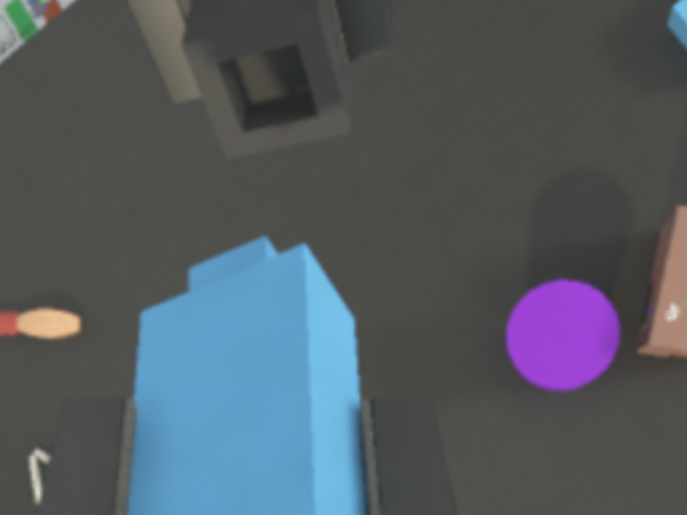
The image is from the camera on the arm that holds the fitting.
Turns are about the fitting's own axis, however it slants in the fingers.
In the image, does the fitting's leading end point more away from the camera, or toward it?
away

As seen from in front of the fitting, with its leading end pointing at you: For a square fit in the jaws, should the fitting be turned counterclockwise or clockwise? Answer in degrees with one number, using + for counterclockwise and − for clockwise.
29.2

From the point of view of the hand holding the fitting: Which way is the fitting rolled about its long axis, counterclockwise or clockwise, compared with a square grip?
counterclockwise

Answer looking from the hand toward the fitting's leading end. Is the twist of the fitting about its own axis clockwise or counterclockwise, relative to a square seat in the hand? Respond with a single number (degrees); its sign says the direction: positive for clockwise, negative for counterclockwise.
-29.2

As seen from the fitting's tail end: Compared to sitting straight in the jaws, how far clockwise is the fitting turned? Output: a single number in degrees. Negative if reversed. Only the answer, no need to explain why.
-29.2
